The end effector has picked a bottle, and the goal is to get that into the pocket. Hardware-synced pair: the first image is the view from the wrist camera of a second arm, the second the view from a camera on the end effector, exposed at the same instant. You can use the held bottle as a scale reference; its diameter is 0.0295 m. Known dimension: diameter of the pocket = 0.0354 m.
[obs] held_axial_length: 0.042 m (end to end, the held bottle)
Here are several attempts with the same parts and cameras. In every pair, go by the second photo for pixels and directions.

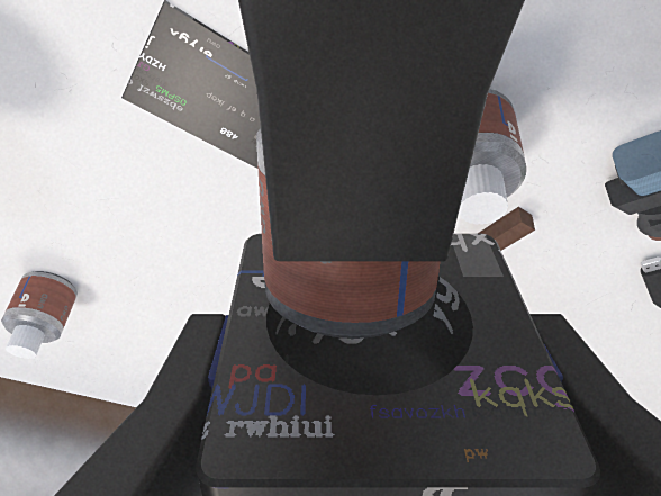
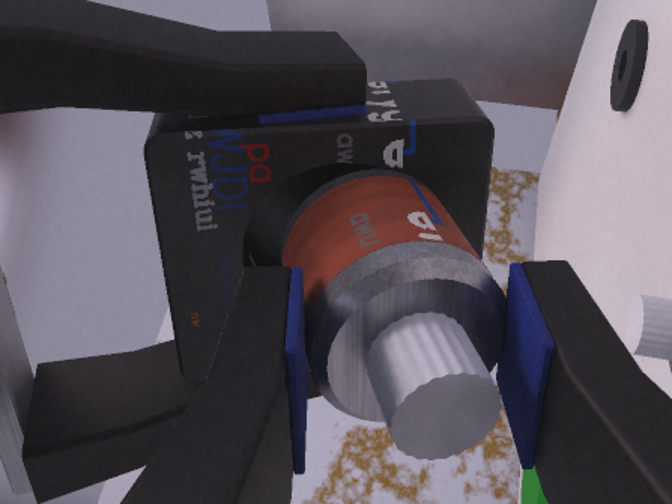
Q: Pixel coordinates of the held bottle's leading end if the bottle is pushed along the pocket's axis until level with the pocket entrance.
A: (361, 235)

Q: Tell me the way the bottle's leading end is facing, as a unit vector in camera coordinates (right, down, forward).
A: [-0.22, -0.49, 0.84]

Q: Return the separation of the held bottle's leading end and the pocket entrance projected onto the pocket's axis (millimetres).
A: 1.6 mm

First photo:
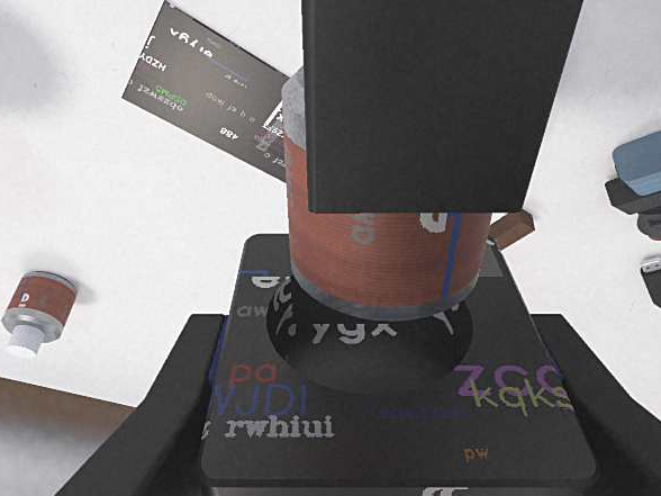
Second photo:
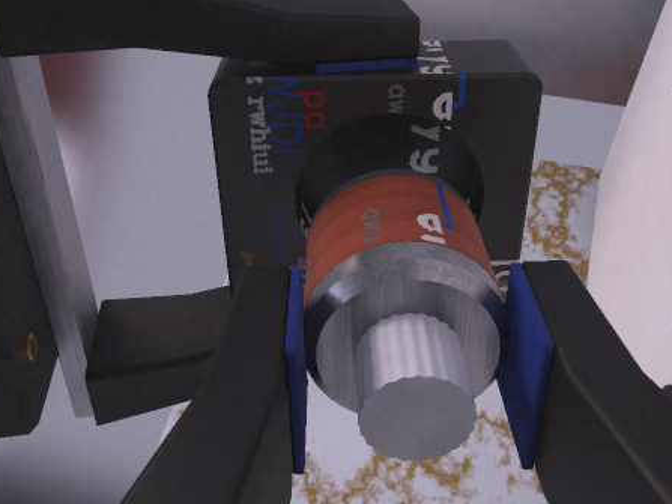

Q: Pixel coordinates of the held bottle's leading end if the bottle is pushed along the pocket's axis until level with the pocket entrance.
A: (387, 209)

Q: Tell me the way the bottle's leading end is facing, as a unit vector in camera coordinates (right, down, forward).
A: [-0.01, -0.50, 0.87]

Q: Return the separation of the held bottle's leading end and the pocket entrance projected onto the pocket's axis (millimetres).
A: 10.4 mm
